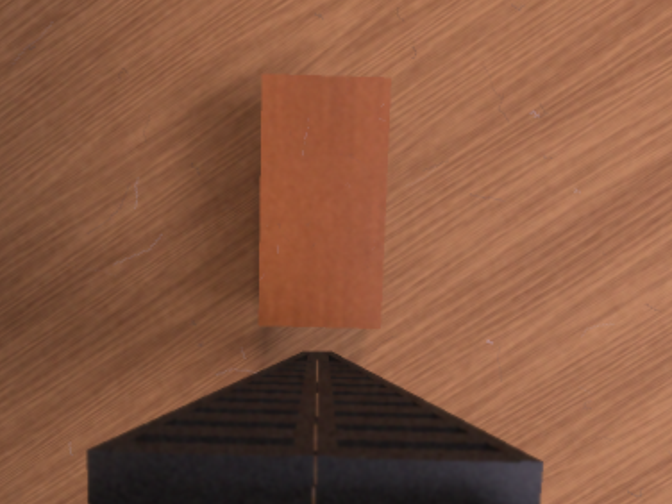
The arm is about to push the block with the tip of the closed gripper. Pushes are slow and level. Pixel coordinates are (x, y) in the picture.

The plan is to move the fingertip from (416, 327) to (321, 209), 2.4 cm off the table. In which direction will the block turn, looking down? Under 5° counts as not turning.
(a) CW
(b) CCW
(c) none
a
